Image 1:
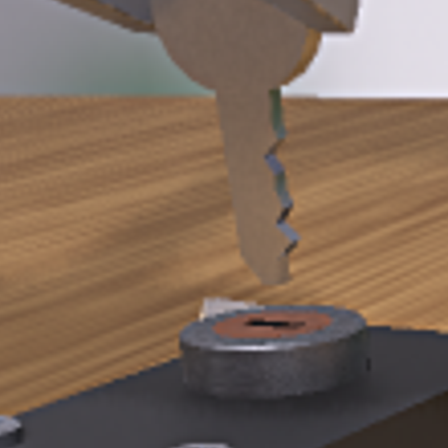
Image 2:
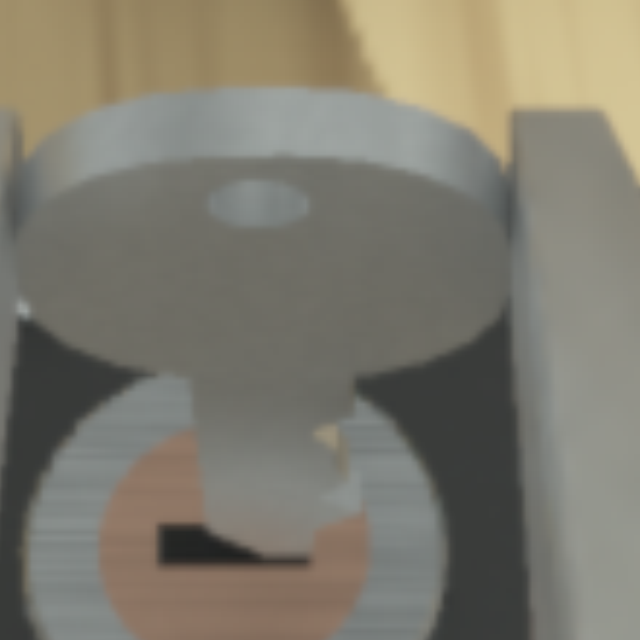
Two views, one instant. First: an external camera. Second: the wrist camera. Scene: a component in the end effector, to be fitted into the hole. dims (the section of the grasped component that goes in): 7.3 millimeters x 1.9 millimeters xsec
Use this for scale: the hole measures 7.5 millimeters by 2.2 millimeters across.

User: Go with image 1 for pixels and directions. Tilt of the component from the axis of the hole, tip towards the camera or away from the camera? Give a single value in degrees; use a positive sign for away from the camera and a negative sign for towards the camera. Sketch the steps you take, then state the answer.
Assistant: If it were straight, the component would be seen about 79° from end-on
It's seen about 77° from end-on
Its rear end leans 79 - 77 = 2° towards the camera, so its tip points away from the camera
=> 2

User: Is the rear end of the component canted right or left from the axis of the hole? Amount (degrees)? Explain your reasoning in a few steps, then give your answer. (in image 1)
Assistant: Tip at [277, 283]
20 mm back along its center line: [248, 93]
If it were straight, that would be at [258, 91]
The difference has a component of 9.5 px left
At about 9.69 px/mm, that's 9.5 / 9.69 = 1.0 mm
Its rear end leans asin(1.0 / 20) = 3° that way, so its tip points right
=> left, 3°

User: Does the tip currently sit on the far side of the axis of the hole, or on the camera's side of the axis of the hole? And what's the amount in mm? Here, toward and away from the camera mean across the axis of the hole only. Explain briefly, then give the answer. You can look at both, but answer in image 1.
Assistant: Image 1: tip at [277, 283], hole at [272, 324]
Image 2: tip at [287, 534], hole at [234, 545]
Let g be the gap along the axis, d the offset away from image 1's camera, and s the offset to the right in image 1
s ≈ 0.9 mm
In image 1 it looks 4.4 mm out along the axis: 0.98 g + 0.21 d = 4.4
In image 2 it looks 0.3 mm out along the axis: 0.44 g + 0.75 d + 0.5 s = 0.3
Solving: g = 5.2 mm, d = -3.2 mm
=> camera's side, 3.2 mm
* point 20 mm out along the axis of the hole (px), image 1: [254, 139]
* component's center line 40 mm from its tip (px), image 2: [255, 125]
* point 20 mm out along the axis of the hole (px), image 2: [222, 343]
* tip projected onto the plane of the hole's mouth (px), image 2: [289, 583]
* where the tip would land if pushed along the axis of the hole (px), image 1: [281, 330]

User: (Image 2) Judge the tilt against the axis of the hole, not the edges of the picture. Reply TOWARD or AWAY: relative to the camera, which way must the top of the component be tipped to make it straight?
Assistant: AWAY
